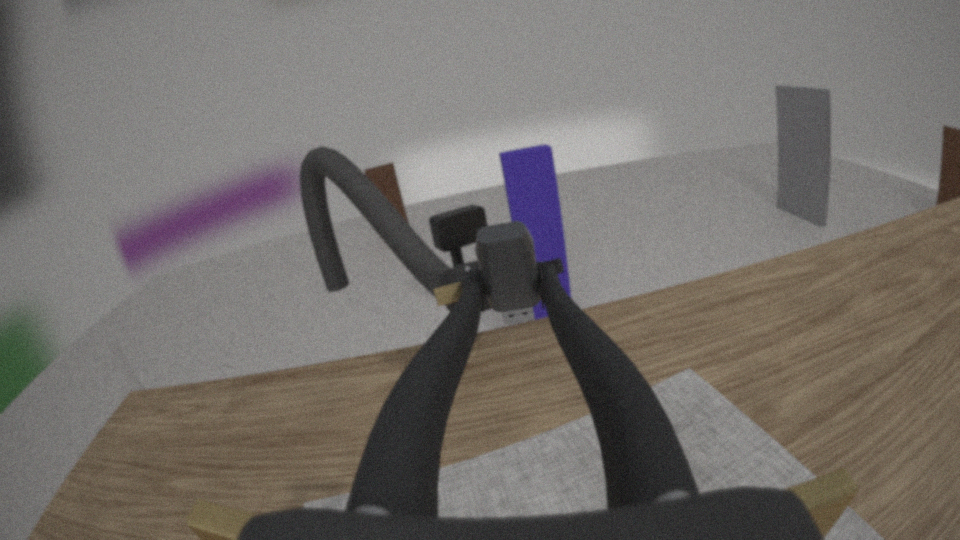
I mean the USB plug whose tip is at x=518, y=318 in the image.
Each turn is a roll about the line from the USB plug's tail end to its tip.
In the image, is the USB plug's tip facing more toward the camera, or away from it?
Away
